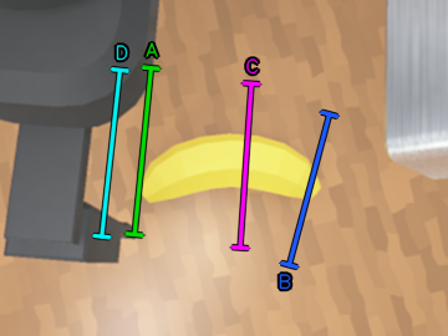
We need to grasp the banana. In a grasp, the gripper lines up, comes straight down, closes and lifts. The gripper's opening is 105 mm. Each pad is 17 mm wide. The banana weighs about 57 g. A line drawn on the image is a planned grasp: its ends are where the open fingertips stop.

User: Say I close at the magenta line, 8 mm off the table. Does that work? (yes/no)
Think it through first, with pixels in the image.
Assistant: Open fingertips: (240, 247) and (251, 83)
Way in: clear.
The fingers overlap it by 21 mm from their tips.
Width at the pads: 32 mm
Once gripped, the pads press on it head-on.
Weight: about 57 g
Center of mass: (229, 167), 13 mm horizontally from the middle of where it's gripped
The pads can hold that.
Answer: yes
